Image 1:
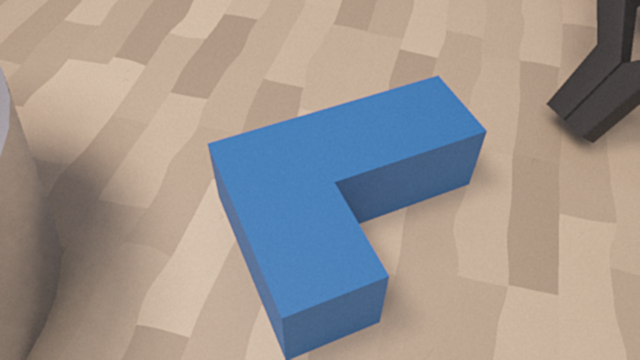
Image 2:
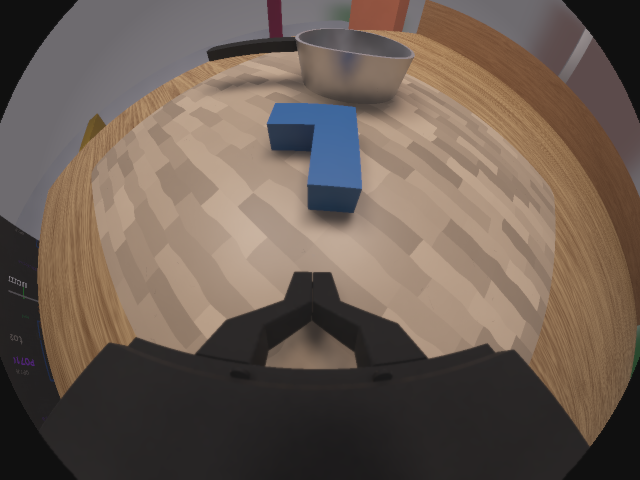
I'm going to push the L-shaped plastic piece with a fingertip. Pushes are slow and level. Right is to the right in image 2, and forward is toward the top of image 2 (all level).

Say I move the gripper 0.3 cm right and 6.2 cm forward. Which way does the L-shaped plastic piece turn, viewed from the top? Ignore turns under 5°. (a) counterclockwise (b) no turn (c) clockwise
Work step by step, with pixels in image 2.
The push goes from (312, 281) to (318, 184).
In image 2, it goes mostly up.
The center of mass is at (321, 143). Projected to the push's height, it's at (321, 150).
The push's line passes through the center of mass.
Pushing up, through the center of mass, slides it with almost no turn.
Answer: b
